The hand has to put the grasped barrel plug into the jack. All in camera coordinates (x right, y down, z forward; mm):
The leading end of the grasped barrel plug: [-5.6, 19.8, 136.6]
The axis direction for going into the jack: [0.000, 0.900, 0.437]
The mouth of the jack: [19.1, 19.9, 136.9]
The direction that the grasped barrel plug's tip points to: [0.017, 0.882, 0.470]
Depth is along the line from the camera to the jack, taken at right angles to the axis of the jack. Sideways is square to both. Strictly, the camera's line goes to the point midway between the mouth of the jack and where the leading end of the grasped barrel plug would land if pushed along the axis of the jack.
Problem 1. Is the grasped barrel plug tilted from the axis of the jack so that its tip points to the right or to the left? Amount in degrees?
1° right
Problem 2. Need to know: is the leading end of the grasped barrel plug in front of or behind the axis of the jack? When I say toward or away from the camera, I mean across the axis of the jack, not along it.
In front
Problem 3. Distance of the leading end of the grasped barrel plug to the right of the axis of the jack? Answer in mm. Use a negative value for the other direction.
-24.7
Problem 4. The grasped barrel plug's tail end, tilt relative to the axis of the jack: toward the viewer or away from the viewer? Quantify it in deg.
2° toward
